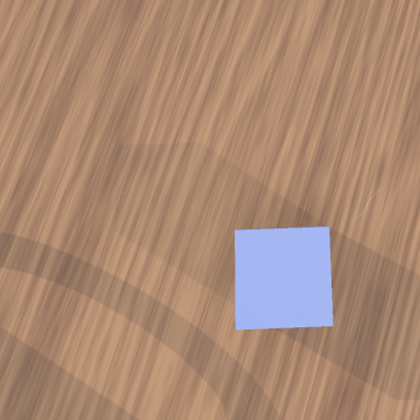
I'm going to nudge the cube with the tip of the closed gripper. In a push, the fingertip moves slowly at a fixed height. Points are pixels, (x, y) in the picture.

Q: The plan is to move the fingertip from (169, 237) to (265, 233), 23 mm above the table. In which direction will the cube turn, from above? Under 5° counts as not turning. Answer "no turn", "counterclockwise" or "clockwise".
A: clockwise
